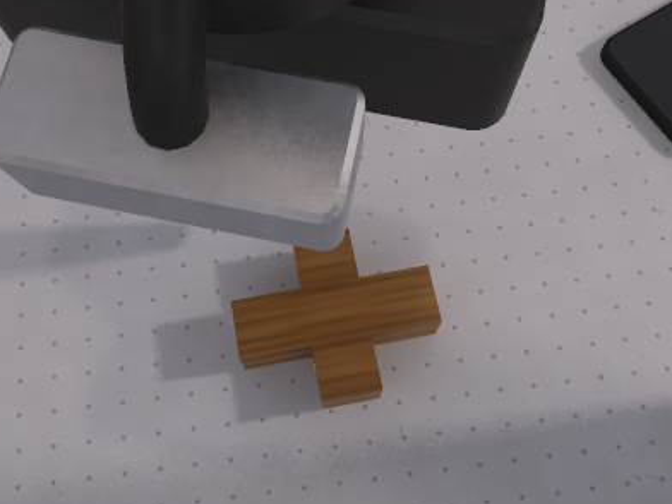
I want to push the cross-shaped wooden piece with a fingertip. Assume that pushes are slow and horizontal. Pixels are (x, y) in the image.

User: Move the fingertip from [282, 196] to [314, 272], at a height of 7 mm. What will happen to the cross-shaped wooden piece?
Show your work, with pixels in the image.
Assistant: In the image, it goes mostly down.
The center of mass is at [335, 318].
The push's line passes through the center of mass.
Pushing down, through the center of mass, slides it with almost no turn.
Answer: It slides along with almost no turn.
